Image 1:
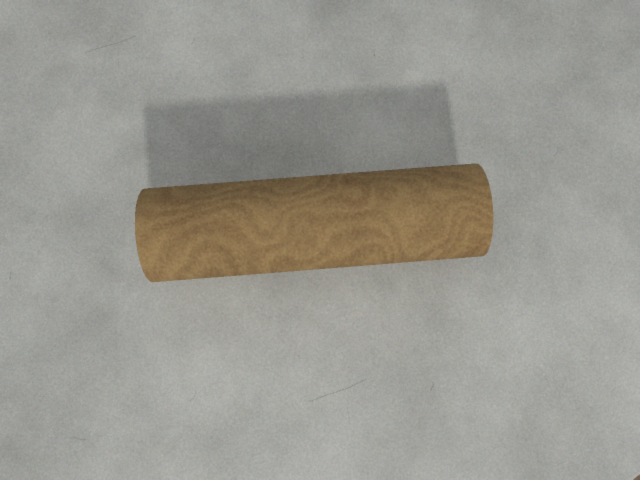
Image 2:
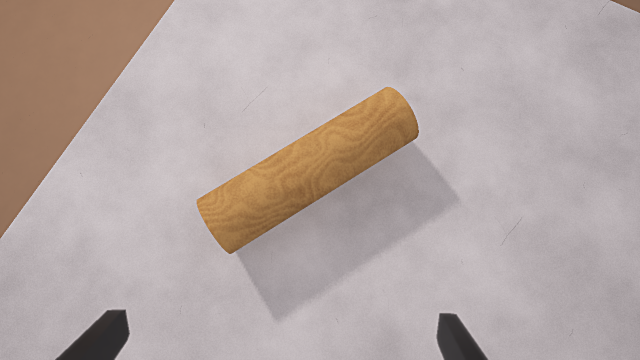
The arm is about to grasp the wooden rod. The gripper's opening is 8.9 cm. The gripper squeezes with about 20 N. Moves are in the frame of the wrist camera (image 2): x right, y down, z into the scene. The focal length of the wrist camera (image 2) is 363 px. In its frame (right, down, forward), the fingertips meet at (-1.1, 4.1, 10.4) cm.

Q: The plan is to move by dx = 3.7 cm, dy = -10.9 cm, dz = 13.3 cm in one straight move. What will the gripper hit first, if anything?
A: Nothing

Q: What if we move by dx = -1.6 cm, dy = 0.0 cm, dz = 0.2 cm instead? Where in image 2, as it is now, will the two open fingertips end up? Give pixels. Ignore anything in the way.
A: (75, 318) and (379, 322)
